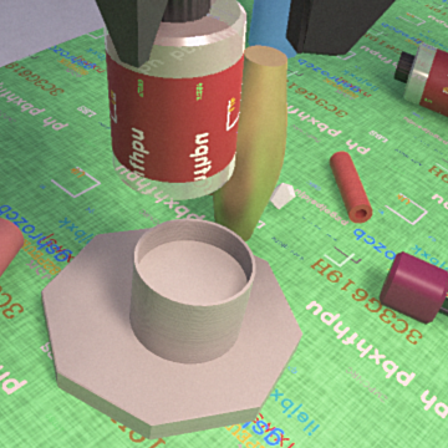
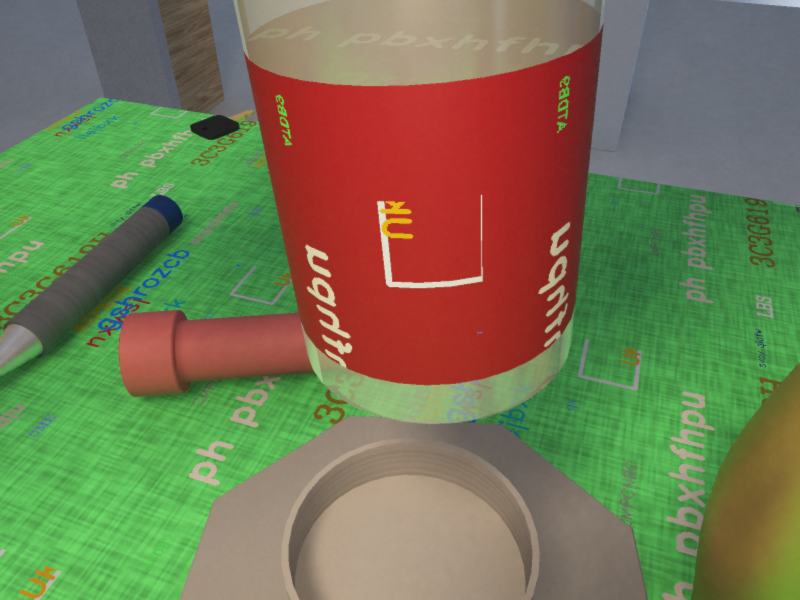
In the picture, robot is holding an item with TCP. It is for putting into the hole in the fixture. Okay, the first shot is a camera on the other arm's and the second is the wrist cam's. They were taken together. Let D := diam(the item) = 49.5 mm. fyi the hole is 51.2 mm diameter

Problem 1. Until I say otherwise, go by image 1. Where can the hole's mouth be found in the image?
(195,259)
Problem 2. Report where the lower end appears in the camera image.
(173,162)
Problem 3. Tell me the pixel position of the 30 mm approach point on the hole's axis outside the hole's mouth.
(203,207)
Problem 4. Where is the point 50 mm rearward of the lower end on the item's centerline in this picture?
(174,57)
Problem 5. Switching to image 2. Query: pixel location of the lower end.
(437,334)
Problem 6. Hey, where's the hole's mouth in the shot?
(410,538)
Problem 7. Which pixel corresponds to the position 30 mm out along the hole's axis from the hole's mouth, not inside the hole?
(410,448)
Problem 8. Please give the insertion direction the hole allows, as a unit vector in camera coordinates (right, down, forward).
[0.01, 0.78, 0.63]
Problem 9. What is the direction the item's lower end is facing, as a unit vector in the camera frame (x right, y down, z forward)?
[0.08, 0.80, 0.59]
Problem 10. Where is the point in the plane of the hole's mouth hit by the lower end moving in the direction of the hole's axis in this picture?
(432,471)
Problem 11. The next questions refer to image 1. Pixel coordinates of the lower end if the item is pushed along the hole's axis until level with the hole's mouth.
(165,238)
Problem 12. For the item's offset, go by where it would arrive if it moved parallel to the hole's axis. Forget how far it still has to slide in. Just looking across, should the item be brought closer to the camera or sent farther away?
closer
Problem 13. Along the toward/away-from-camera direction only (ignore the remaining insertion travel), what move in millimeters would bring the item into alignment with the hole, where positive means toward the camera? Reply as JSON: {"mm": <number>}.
{"mm": 10.5}
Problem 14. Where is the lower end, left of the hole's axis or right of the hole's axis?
Left
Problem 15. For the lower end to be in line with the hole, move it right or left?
Right
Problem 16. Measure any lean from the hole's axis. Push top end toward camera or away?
away
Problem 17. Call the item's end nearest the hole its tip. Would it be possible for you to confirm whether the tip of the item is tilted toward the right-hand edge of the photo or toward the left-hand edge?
It is tilted toward the right-hand edge.
